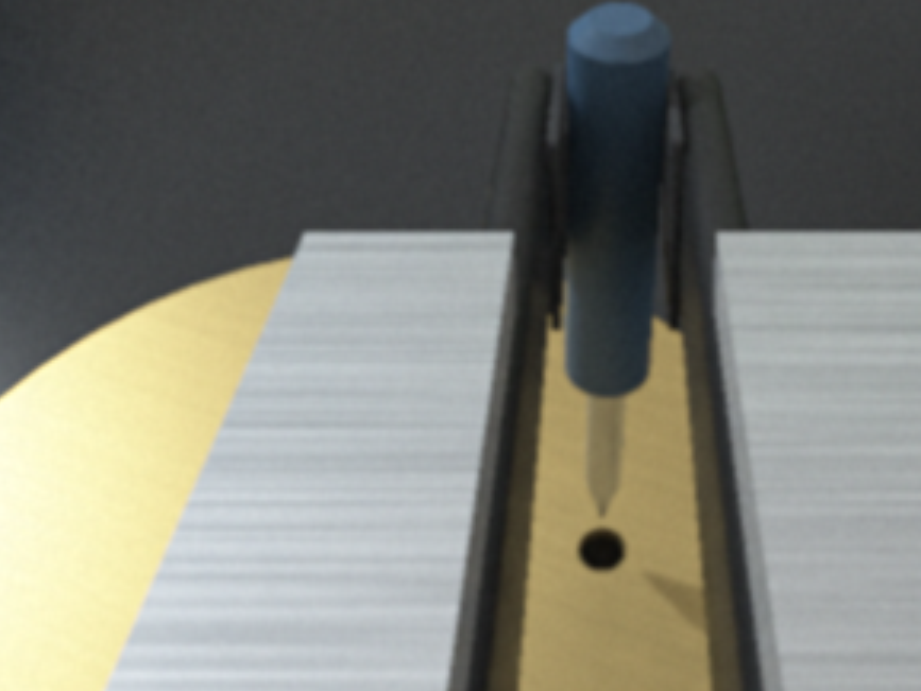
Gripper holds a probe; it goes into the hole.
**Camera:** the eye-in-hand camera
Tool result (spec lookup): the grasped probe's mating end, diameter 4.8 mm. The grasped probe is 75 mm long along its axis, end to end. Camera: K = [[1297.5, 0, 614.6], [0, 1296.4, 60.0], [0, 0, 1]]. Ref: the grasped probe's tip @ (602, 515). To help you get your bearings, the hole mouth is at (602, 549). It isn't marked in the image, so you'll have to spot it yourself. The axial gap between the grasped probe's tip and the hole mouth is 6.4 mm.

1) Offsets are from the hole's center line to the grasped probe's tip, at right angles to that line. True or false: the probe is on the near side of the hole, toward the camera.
False
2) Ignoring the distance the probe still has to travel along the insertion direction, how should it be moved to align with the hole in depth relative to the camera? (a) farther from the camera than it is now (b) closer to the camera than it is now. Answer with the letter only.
b
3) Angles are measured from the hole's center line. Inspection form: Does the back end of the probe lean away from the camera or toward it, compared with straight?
The back end leans 5° away from the camera.
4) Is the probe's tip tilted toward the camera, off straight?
Yes.
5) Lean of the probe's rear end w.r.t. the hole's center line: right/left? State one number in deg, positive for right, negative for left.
1
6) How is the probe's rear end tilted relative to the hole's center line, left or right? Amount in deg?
1 deg right
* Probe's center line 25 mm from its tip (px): (607, 378)
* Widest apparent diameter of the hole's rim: 49 px
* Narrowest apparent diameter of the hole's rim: 44 px
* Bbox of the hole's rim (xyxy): [577, 527, 626, 572]
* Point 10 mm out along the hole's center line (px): (602, 505)
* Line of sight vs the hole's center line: 32 deg
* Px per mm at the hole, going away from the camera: 6.8
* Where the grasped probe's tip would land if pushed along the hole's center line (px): (601, 543)
